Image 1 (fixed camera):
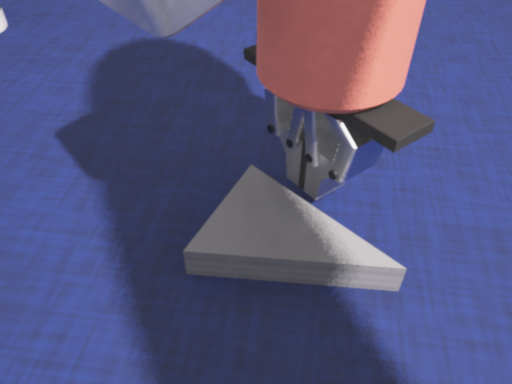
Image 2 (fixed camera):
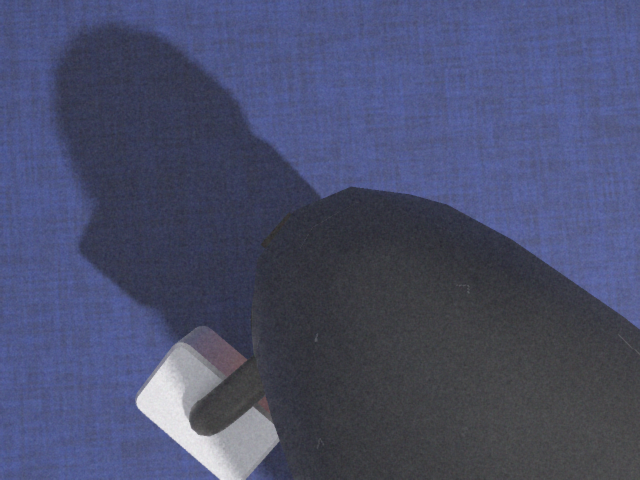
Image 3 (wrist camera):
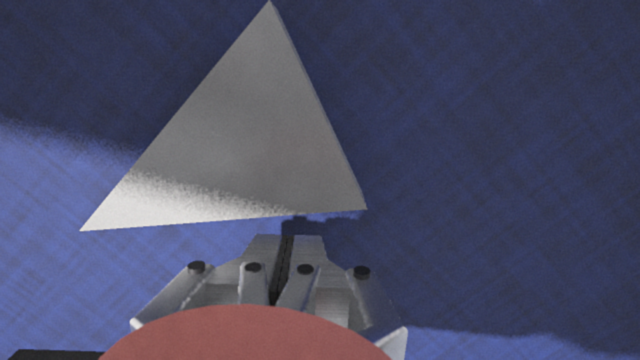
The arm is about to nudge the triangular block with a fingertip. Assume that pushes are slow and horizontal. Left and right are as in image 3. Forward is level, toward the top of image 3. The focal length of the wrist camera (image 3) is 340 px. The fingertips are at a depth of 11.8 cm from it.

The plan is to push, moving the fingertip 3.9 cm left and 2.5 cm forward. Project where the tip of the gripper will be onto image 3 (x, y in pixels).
[165, 192]

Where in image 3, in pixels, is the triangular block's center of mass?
[241, 150]

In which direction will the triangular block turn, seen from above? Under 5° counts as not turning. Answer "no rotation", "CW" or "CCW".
CW
